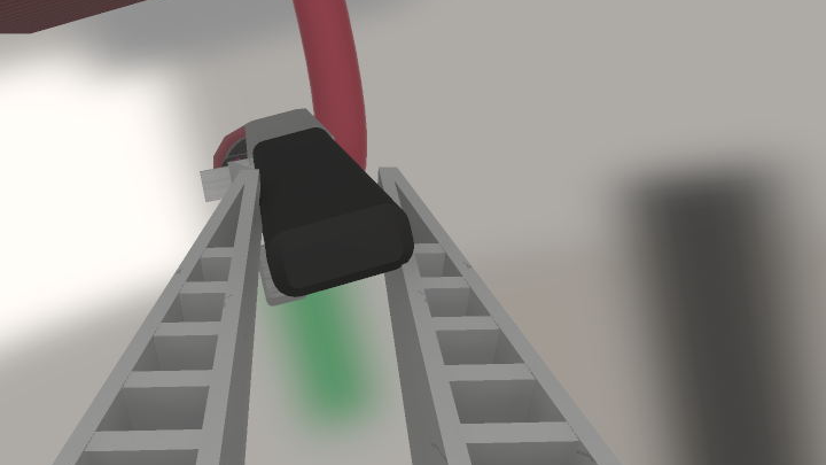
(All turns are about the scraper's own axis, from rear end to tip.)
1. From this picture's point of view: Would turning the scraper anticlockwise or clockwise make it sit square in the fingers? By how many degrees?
clockwise, 13°

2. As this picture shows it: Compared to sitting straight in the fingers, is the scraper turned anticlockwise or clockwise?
anticlockwise

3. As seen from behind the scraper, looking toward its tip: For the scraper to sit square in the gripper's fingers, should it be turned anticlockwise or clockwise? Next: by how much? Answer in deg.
clockwise, 13°

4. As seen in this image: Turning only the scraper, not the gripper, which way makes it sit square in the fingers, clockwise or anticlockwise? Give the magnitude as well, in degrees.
clockwise, 13°
